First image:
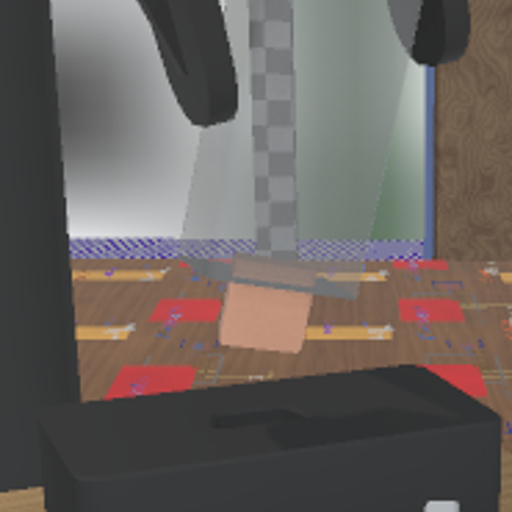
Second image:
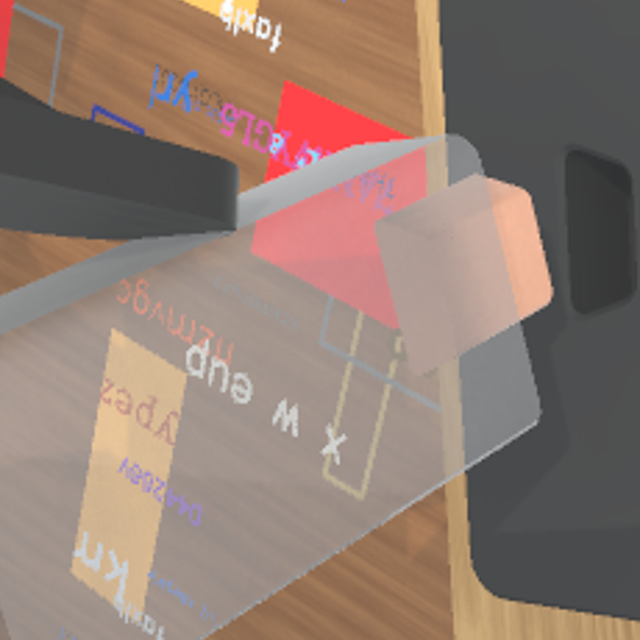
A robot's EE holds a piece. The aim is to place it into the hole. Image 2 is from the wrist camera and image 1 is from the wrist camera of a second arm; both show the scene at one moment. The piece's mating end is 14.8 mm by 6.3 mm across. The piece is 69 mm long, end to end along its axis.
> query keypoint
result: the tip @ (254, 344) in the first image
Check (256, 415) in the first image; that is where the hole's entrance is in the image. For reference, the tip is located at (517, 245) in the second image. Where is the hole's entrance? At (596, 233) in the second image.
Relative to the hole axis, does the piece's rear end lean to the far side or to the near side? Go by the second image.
Far side

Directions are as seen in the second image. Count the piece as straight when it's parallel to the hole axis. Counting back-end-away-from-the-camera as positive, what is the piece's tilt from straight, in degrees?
3 degrees

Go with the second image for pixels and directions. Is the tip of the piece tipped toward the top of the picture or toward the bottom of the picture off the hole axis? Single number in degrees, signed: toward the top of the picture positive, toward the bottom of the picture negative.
13

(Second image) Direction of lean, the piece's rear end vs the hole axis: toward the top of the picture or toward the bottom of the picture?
Down

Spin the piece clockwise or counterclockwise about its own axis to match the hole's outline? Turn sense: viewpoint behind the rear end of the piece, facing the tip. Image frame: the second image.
Clockwise

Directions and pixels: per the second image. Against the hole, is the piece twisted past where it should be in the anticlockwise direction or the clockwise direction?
anticlockwise

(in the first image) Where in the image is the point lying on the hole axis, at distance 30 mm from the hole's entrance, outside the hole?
(251, 243)

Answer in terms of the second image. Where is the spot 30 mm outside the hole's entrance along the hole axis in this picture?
(397, 264)

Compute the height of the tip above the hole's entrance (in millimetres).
12.8 mm

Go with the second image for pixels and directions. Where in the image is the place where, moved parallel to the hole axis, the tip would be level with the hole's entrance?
(595, 233)

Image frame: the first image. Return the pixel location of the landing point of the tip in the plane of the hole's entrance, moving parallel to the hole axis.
(257, 415)

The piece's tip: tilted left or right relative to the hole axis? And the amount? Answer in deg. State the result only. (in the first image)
Left, 13 degrees

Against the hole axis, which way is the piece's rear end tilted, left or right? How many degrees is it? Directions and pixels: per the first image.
Right, 13 degrees
